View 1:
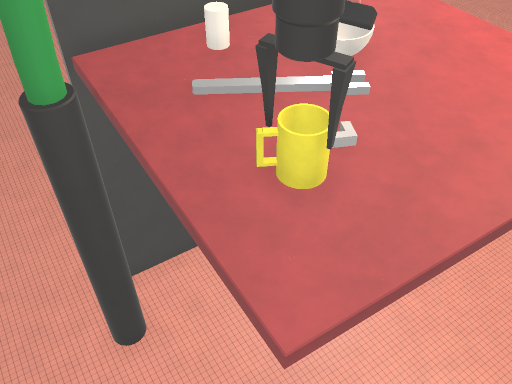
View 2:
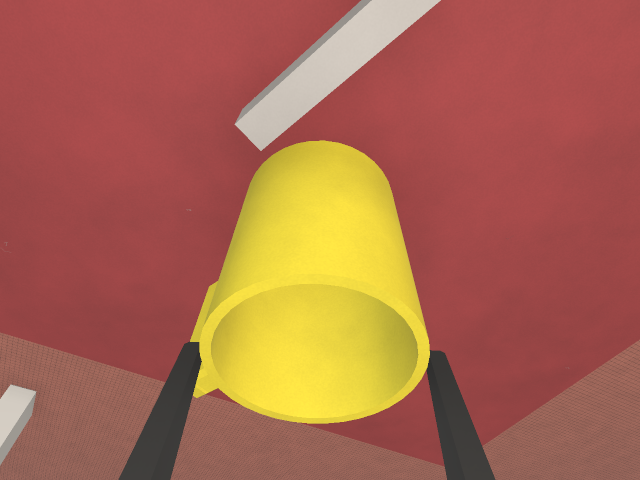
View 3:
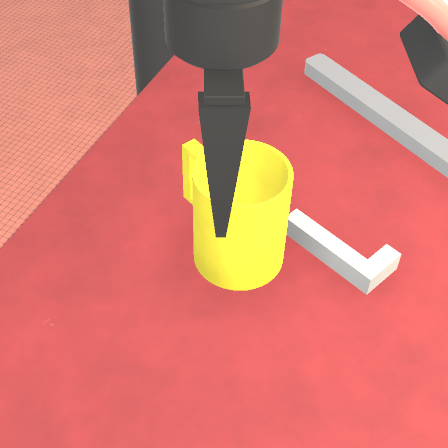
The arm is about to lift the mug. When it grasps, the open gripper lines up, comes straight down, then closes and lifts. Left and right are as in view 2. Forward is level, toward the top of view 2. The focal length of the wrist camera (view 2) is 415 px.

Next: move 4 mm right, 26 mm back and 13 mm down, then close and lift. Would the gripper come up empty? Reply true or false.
true
